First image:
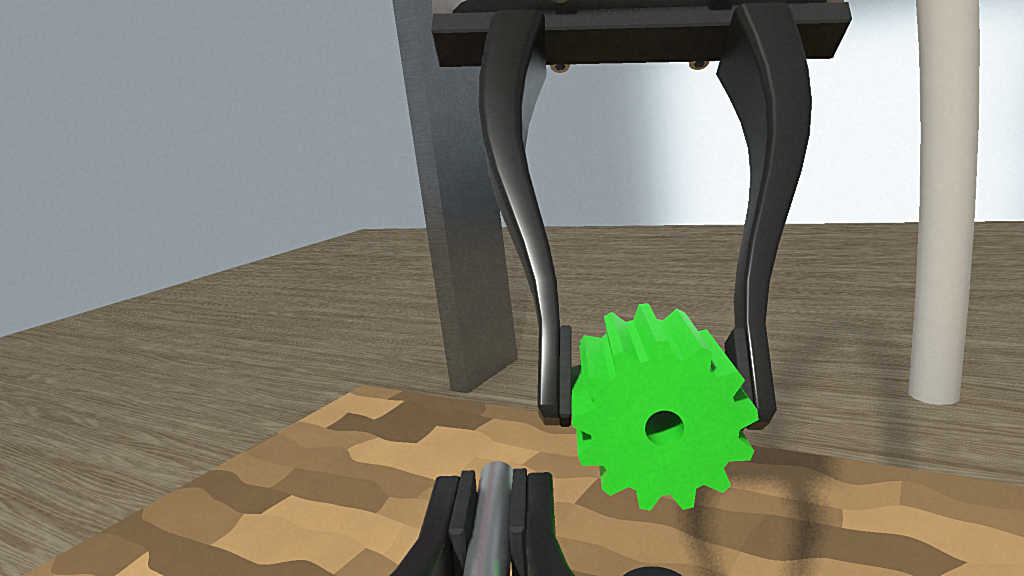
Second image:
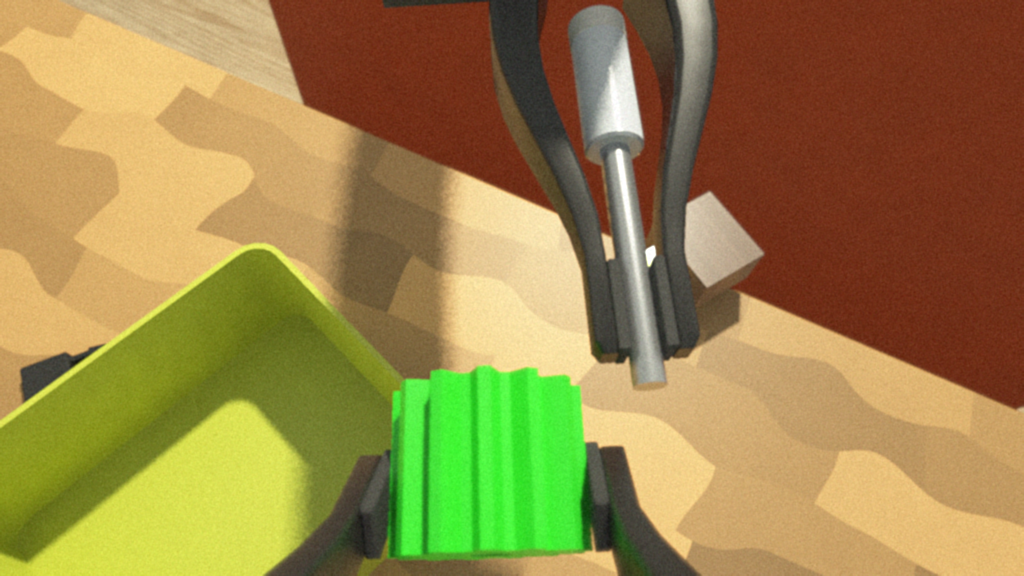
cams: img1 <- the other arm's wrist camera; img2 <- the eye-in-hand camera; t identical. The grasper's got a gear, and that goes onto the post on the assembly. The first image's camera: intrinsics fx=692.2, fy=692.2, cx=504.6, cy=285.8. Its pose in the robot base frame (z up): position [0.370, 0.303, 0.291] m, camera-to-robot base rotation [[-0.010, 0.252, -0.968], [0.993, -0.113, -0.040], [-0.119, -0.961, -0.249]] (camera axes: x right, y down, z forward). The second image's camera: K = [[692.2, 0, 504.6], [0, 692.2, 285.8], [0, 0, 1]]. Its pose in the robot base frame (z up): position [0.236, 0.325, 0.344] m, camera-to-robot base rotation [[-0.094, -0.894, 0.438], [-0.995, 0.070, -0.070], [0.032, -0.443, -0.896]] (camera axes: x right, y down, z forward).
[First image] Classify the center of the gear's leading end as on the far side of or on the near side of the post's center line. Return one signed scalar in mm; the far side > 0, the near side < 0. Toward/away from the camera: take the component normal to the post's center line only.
-4.6

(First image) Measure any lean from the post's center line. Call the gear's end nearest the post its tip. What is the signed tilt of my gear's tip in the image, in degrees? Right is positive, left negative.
-2°
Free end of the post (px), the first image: (497, 477)
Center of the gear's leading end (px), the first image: (664, 428)
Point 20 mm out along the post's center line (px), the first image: (503, 427)
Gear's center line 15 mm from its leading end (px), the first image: (652, 393)
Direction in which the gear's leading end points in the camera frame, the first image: [-0.08, 0.22, -0.97]
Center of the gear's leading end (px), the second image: (487, 392)
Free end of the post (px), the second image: (650, 386)
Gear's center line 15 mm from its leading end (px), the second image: (489, 491)
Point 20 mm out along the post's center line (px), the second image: (669, 511)
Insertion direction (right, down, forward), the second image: [-0.06, -0.91, 0.40]
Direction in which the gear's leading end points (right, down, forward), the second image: [-0.03, -0.91, 0.40]
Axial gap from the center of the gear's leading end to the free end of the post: 1.1 mm
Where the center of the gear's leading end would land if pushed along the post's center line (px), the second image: (487, 386)
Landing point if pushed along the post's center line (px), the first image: (665, 431)

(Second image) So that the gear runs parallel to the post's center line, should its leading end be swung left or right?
Left
